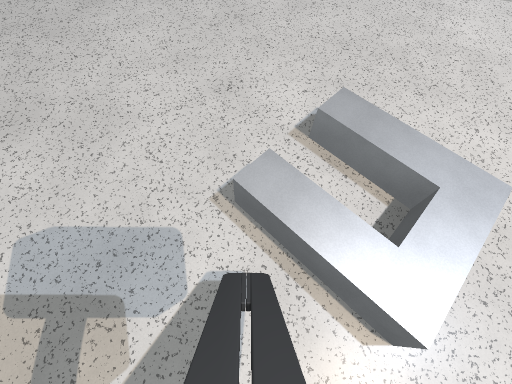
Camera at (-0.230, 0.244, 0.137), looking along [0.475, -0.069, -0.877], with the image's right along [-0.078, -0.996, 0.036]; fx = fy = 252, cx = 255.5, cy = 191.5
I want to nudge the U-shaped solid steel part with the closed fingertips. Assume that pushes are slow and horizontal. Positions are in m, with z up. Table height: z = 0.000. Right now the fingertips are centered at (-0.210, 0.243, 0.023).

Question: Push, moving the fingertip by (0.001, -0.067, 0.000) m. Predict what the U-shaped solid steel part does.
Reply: It slides, and turns counterclockwise by about 20° (seen from above).

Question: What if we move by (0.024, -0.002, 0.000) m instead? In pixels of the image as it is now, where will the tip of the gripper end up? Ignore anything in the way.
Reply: (247, 224)
